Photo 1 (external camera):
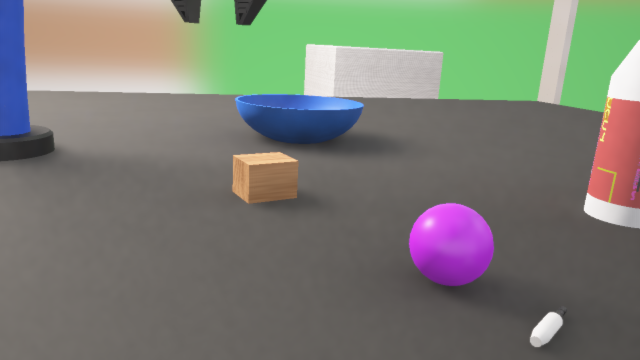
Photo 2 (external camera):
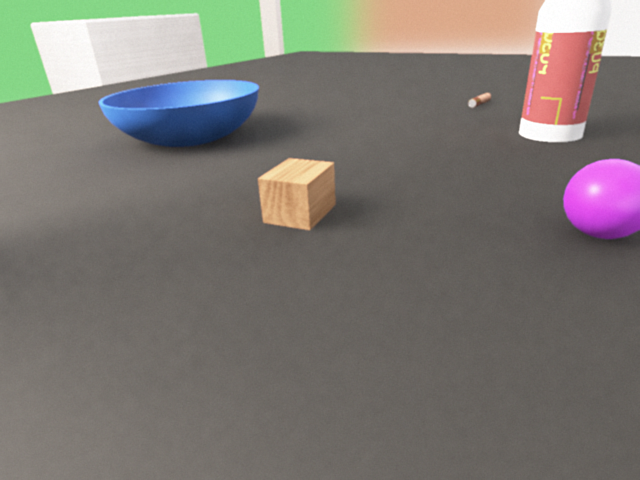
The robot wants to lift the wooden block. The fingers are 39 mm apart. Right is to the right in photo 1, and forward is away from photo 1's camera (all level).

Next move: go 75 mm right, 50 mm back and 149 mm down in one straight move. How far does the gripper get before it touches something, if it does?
About 116 mm
